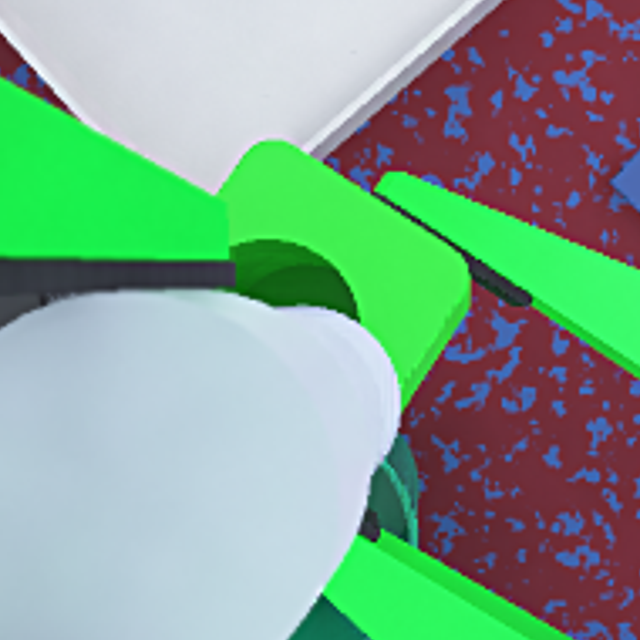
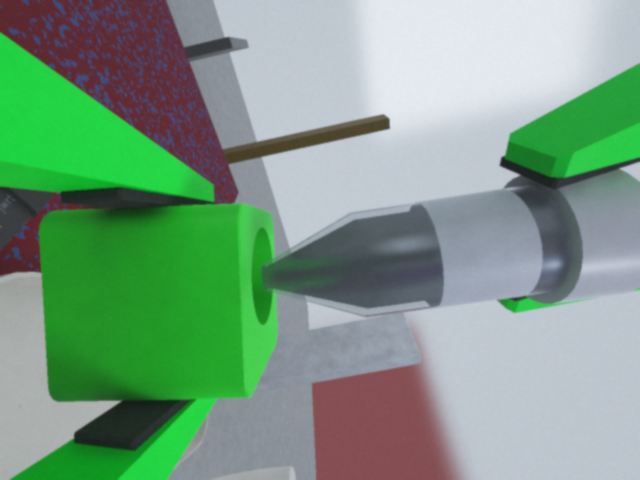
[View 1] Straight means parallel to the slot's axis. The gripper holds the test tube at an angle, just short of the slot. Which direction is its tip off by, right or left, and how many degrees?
Right, 3 degrees

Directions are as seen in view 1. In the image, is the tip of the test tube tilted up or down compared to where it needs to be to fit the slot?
up

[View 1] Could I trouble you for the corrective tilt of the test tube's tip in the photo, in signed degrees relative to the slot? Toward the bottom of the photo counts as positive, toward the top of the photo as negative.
+6°

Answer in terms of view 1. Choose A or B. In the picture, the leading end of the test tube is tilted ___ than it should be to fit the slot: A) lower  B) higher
B

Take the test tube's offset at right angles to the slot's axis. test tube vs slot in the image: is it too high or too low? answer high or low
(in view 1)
low

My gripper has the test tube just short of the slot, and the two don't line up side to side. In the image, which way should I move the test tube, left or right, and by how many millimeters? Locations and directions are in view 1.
Left, 9.6 mm
